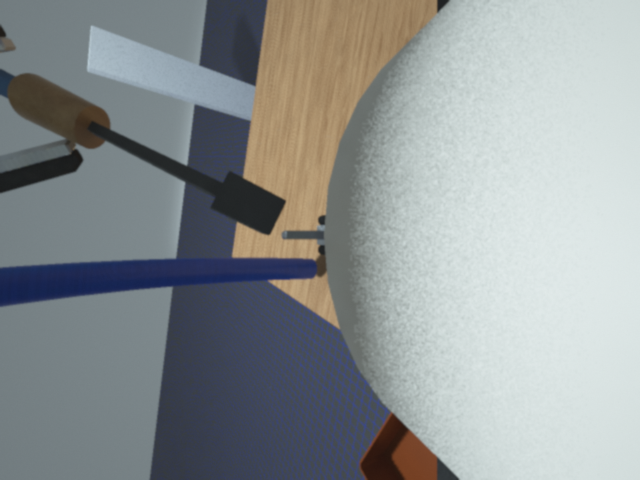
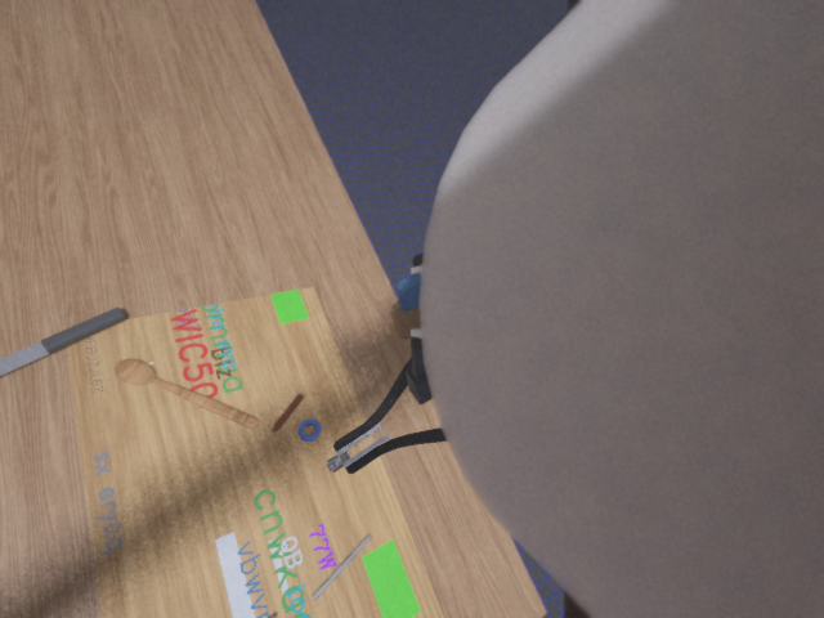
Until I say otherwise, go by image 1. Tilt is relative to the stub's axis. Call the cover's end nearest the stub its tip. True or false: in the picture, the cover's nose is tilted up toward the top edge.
False
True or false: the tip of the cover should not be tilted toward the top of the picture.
False
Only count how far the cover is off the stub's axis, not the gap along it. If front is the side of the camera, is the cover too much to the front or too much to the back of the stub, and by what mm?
Too much to the front, 50.8 mm.
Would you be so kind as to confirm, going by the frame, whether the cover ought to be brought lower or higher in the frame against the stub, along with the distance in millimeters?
Lower, 5.9 mm
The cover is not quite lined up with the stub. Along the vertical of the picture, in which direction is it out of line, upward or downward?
Upward
